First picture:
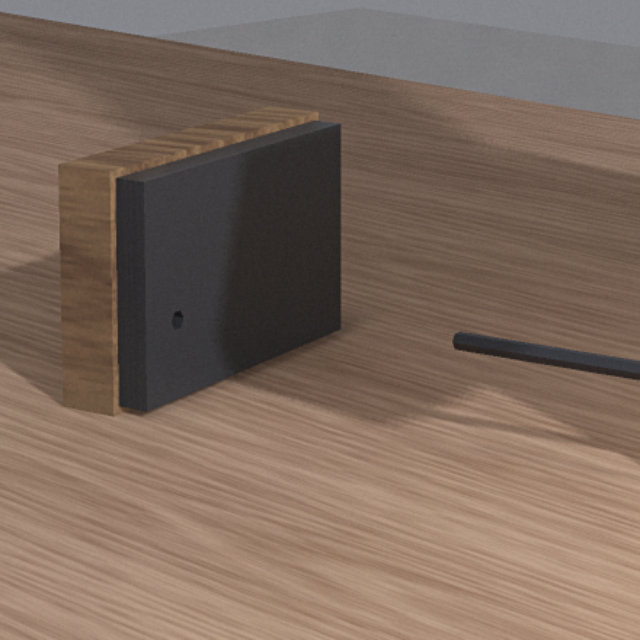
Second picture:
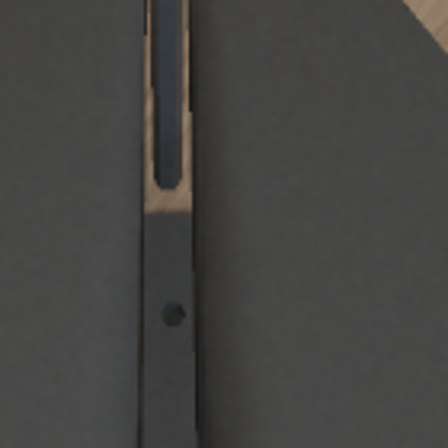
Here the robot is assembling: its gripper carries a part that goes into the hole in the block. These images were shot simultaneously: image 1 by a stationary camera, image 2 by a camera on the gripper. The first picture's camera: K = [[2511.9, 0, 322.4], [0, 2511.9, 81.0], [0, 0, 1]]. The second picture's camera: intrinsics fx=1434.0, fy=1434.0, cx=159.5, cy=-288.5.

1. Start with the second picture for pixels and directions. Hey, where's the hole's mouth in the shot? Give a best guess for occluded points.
[173, 314]
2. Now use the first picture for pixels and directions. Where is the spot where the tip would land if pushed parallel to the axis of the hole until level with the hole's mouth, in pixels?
[181, 295]
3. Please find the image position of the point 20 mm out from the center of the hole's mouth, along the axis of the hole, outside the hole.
[268, 335]
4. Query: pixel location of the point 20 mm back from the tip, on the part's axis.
[561, 357]
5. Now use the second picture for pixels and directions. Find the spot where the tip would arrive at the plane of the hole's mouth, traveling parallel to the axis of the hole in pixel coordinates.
[166, 346]
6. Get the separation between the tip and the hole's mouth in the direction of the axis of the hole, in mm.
58
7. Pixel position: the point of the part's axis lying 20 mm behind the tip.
[167, 98]
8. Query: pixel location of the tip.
[167, 179]
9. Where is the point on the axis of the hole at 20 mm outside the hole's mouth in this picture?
[174, 263]
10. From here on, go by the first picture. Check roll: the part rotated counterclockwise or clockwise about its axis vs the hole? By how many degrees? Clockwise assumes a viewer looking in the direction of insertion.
Hard to tell from this view: probably between 25° clockwise and 9° counterclockwise. A closer look or another angle would help.
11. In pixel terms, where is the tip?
[456, 340]
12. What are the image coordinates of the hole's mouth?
[177, 320]
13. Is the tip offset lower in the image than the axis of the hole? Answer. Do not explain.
no
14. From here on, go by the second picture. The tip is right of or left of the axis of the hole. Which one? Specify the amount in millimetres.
1 mm left
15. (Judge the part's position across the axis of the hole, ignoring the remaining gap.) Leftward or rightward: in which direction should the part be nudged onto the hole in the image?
Rightward
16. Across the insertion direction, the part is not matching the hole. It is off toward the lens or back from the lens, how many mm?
Toward the lens, 5 mm.
